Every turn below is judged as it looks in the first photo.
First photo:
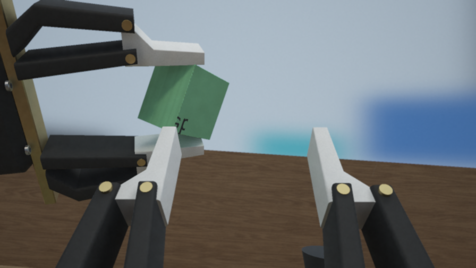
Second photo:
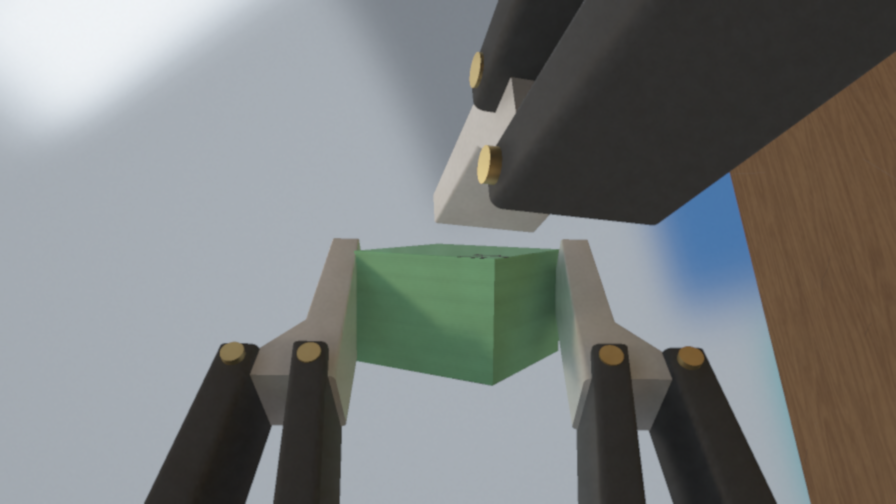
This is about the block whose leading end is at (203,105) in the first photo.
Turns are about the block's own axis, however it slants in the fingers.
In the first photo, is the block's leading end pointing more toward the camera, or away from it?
toward
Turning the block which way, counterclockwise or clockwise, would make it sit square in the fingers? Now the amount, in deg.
counterclockwise, 30 degrees
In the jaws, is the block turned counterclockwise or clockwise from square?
clockwise
